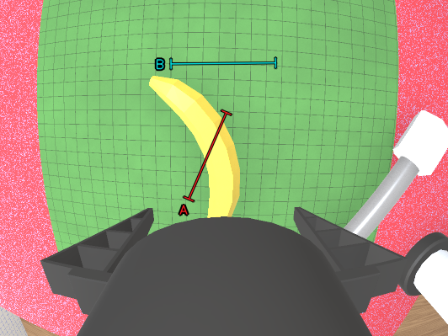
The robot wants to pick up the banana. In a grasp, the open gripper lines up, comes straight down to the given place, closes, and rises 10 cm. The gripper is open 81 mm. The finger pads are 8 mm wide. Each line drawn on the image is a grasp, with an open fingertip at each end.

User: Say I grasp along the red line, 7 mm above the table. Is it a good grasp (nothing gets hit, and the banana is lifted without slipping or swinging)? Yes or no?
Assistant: Yes
